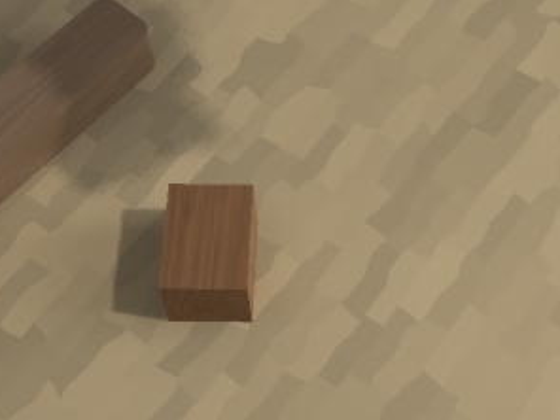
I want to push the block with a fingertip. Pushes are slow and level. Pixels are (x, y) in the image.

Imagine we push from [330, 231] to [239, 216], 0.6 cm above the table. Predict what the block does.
It slides, and turns counterclockwise by about 30° (seen from above).
